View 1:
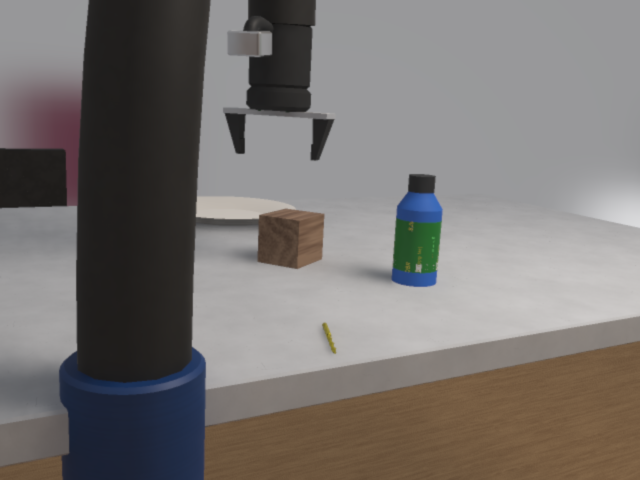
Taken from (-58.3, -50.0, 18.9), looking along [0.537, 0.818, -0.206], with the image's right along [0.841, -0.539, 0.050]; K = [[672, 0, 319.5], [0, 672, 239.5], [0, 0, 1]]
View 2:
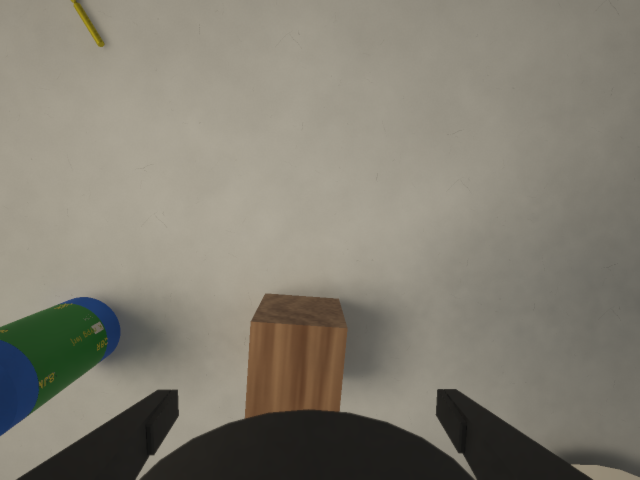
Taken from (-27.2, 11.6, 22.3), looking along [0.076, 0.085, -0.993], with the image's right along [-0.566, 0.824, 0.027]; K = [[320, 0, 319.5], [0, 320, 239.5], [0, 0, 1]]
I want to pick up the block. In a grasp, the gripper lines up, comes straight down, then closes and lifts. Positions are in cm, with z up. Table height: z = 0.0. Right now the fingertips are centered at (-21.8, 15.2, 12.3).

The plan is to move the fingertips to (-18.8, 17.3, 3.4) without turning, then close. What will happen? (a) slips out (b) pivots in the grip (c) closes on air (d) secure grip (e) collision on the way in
d

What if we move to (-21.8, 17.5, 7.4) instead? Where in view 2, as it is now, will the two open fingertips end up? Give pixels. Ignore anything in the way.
(260, 365) and (434, 365)

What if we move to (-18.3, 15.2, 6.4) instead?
(190, 383) and (354, 383)
